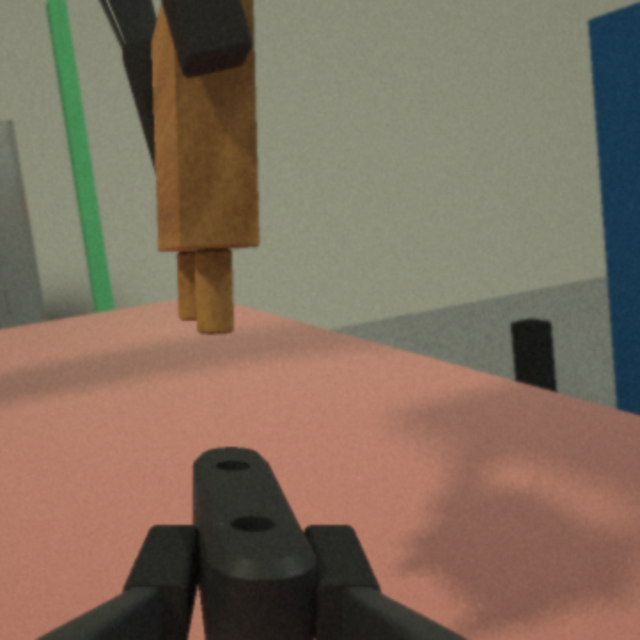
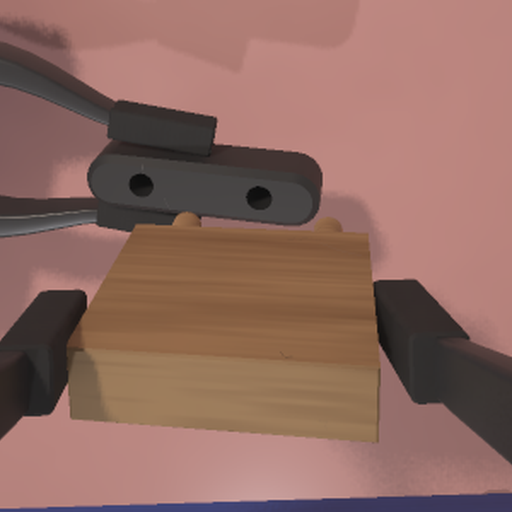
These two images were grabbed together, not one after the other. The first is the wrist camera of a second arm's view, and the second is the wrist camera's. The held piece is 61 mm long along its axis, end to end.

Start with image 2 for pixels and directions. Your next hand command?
Tilt the held piece's rear end 2° further from the camera, pivoting on its tip. Roll it 4° clockwise, as seen from its rear end. Shift the held piece 16.4 mm to the left and 10.7 mm further from the camera. Then guide it straight in.
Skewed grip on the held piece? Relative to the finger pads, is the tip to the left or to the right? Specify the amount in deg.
9° right
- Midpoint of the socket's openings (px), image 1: (241,491)
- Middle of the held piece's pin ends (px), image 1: (203,325)
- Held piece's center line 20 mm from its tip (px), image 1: (200,222)
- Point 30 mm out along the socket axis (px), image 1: (243,319)
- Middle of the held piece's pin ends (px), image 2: (257,226)
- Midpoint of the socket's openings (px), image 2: (199,191)
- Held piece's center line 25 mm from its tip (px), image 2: (244,280)
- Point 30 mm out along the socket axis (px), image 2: (174,245)
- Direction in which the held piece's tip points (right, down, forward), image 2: [0.14, -0.23, 0.96]
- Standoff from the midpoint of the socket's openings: 26.9 mm
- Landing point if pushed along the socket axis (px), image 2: (270,179)
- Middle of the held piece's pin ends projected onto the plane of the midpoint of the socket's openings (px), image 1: (203,462)
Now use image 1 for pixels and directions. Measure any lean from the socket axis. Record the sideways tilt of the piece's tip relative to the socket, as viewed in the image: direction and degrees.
Right, 2°
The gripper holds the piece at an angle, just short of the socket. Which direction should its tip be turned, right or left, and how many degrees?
Left, 2 degrees
